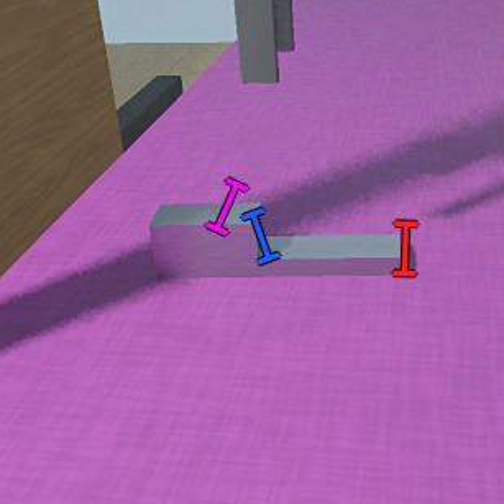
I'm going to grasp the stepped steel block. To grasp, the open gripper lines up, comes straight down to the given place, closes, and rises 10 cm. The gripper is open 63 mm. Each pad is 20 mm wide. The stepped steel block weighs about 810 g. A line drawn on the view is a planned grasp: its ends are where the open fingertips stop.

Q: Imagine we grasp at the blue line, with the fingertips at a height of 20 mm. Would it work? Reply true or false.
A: true
